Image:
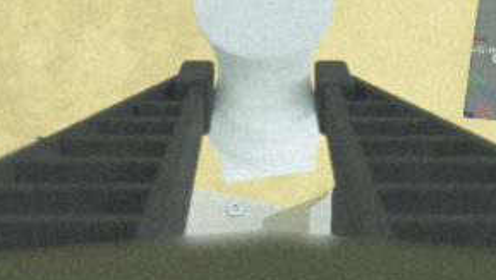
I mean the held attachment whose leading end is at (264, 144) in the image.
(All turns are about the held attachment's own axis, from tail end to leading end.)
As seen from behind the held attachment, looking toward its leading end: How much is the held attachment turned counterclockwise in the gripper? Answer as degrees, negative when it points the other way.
8

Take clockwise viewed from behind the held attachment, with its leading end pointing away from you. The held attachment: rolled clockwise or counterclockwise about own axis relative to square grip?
counterclockwise

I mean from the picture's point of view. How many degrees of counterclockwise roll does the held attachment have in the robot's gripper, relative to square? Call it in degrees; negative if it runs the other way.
8

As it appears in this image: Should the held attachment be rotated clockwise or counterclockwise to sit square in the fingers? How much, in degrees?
clockwise, 8°
